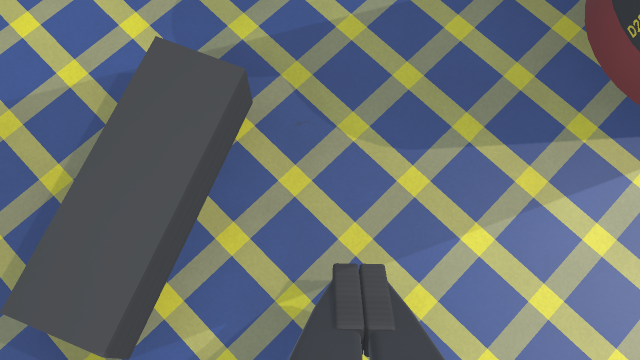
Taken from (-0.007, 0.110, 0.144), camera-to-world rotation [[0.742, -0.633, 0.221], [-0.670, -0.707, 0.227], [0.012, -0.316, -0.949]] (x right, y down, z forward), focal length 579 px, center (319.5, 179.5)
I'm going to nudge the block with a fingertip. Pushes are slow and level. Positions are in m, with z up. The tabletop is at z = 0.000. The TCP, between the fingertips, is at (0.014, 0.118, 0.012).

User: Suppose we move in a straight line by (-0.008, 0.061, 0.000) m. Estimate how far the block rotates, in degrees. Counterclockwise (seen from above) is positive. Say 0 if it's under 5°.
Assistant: 29

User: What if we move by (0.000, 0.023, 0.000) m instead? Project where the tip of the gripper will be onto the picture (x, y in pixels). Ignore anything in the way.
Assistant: (291, 204)

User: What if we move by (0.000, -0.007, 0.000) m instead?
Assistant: (378, 298)

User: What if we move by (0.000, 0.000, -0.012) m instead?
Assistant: (354, 284)
